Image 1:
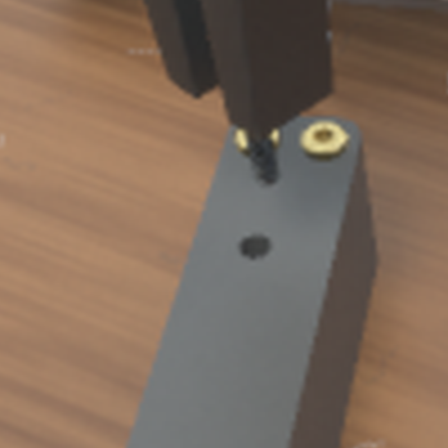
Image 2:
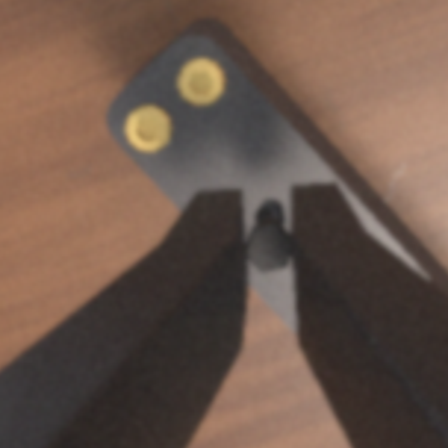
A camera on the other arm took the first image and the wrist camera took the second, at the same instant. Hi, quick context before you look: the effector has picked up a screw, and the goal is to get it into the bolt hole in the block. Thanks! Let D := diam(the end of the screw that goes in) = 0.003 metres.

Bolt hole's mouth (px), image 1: [255, 246]
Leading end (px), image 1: [267, 177]
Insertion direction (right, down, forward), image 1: [0.00, 0.61, 0.79]
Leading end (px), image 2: [271, 210]
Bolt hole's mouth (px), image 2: [270, 218]
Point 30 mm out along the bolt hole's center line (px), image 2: [265, 293]
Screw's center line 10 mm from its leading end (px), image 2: [270, 233]
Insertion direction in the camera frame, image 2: [0.03, -0.14, 0.99]
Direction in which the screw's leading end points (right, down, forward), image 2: [0.03, -0.14, 0.99]
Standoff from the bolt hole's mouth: 9.1 mm
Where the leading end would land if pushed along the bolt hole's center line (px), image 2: [272, 192]
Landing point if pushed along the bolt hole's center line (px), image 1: [279, 234]
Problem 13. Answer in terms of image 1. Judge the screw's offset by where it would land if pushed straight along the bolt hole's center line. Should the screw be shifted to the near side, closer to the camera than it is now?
Yes
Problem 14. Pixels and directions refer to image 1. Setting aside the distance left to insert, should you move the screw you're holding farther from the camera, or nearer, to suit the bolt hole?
Nearer
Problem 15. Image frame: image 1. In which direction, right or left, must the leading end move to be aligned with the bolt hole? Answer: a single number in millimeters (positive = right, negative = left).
-3.1
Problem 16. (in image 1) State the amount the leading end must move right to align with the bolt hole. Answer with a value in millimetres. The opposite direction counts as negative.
-3.1
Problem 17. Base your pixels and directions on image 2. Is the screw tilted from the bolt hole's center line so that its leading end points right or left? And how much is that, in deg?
0 deg
